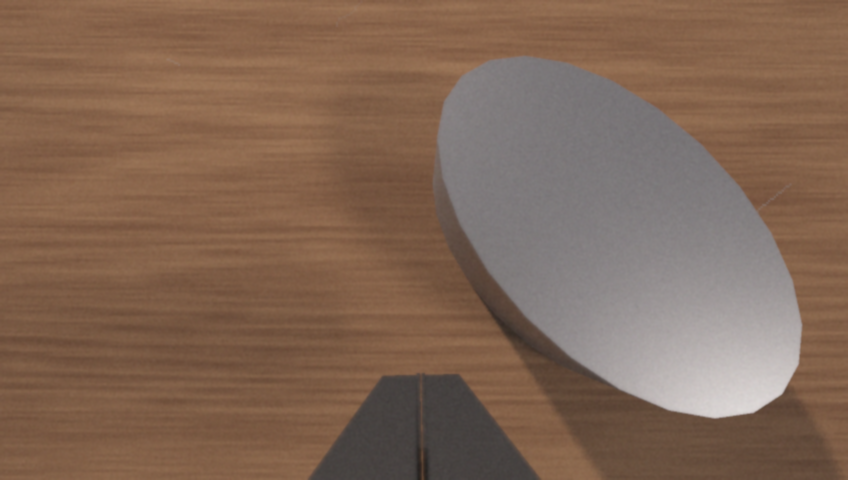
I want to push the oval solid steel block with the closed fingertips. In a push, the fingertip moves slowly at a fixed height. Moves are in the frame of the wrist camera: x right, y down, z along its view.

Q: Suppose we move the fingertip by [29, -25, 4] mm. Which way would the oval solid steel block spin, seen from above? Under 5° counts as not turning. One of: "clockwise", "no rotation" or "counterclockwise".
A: no rotation
